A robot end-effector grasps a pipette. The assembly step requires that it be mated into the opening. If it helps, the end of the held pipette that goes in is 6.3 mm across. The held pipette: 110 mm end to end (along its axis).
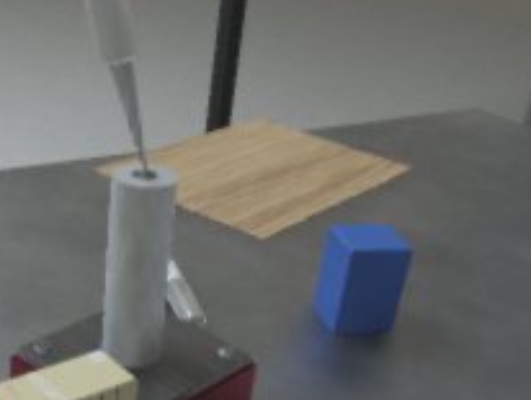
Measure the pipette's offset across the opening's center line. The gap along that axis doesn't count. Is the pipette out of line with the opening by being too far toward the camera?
Yes

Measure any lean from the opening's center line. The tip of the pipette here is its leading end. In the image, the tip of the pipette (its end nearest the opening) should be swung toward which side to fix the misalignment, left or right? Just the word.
left

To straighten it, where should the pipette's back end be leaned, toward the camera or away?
It should be leaned away from the camera.

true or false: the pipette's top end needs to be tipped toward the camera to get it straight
false
